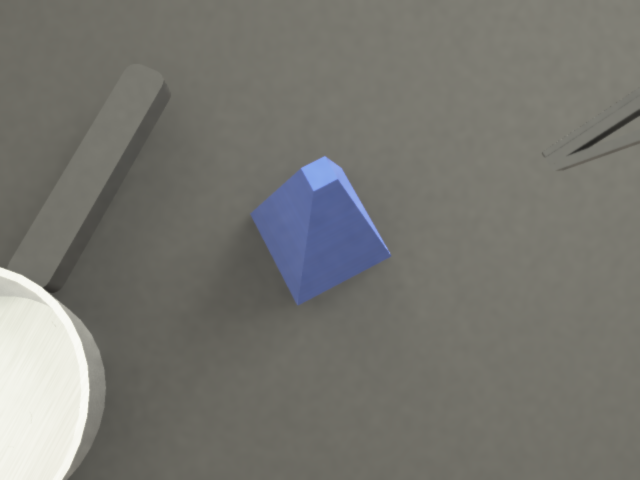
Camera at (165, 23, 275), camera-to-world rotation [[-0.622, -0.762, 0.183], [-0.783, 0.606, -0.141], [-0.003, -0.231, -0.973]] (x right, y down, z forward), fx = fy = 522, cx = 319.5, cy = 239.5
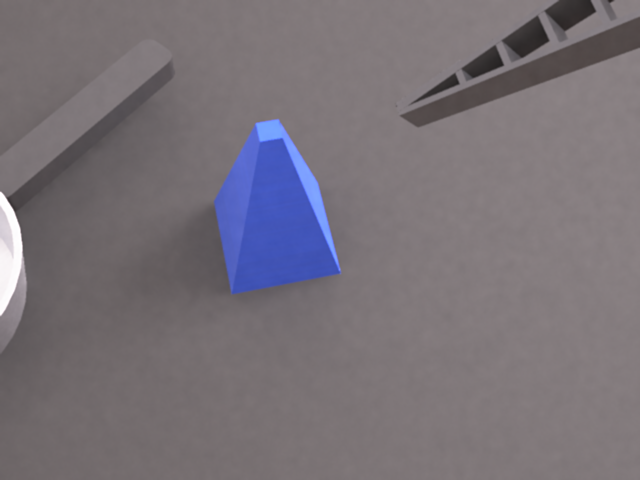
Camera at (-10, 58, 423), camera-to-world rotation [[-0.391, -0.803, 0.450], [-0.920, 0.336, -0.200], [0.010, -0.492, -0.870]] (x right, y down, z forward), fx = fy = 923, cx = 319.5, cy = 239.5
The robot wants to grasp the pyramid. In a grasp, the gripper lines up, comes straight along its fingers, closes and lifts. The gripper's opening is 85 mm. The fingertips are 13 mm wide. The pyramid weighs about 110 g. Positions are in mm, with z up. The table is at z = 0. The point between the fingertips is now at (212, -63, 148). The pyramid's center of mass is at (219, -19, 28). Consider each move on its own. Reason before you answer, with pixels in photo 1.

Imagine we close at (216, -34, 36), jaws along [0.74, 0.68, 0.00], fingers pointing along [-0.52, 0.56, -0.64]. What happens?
Open fingertips: (261, 189) and (436, 215)
Their height above the table: 36 mm
Way in: clear.
The fingers overlap it by 20 mm from their tips.
They meet a corner or a slope.
That's too steep for friction to hold.
Answer: It slips out as the fingers close.

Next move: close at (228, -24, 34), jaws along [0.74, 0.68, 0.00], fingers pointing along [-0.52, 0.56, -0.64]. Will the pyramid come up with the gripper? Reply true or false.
Open fingertips: (230, 184) and (403, 210)
Their height above the table: 34 mm
Way in: clear.
The fingers overlap it by 20 mm from their tips.
They meet a corner or a slope.
That's too steep for friction to hold.
Answer: false

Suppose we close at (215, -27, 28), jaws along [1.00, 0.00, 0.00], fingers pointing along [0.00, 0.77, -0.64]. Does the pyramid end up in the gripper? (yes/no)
Open fingertips: (284, 154) and (392, 285)
Their height above the table: 28 mm
Way in: clear.
The fingers overlap it by 21 mm from their tips.
Width at the pads: 45 mm
Once gripped, the pads press on it about 20° from head-on.
Weight: about 110 g
Center of mass: (320, 221)
The pads can hold that.
Answer: yes

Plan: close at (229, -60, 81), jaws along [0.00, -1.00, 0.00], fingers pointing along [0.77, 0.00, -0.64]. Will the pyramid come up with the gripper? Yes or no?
Open fingertips: (300, 169) and (460, 50)
Their height above the table: 81 mm
Way in: a finger hits the pyramid at (322, 186).
Answer: No
